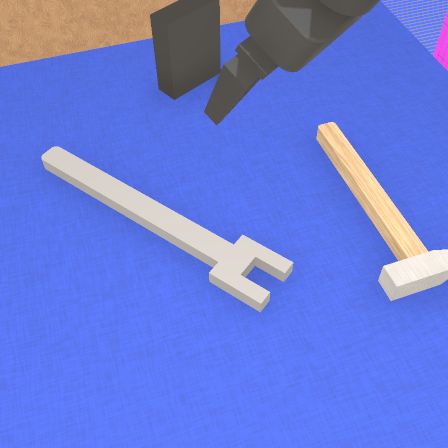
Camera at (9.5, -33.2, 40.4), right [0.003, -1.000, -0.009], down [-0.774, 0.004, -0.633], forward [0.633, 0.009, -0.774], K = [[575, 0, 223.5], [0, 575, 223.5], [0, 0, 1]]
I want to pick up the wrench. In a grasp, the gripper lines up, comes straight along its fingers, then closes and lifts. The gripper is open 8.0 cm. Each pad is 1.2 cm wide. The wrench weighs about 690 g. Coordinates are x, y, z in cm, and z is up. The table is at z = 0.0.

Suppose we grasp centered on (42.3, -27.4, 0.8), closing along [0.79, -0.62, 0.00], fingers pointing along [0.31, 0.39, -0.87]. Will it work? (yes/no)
yes
